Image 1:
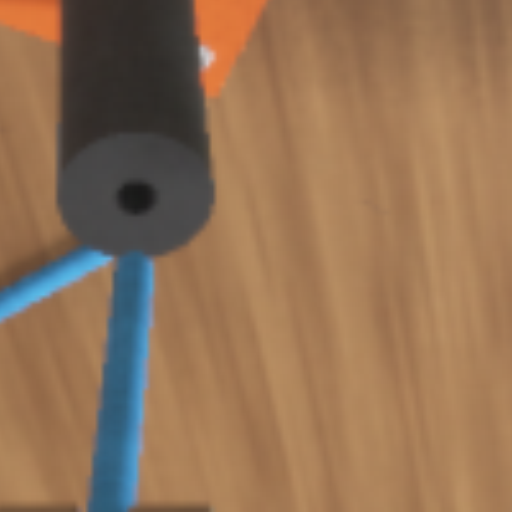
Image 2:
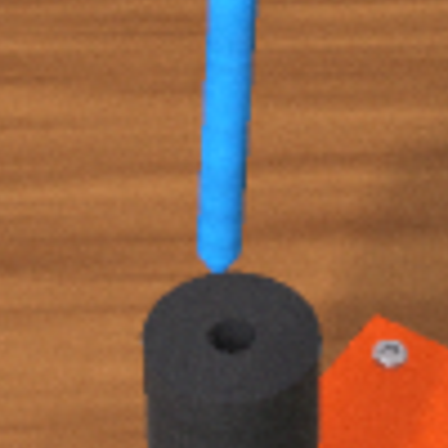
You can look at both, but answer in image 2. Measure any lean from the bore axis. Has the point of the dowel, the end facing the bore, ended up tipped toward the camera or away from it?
Toward the camera

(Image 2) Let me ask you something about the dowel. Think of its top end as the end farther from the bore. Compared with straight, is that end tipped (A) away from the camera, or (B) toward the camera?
A

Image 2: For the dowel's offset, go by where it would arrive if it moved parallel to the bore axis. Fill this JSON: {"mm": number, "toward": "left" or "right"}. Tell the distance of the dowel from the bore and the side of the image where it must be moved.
{"mm": 1.2, "toward": "right"}

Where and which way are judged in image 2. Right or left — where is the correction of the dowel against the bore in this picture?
Right

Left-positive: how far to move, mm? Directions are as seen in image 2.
-1.2 mm

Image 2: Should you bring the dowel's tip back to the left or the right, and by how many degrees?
The right, 3°

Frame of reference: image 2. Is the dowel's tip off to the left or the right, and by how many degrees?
The left, 3°

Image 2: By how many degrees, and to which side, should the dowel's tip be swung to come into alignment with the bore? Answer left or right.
3 degrees, right
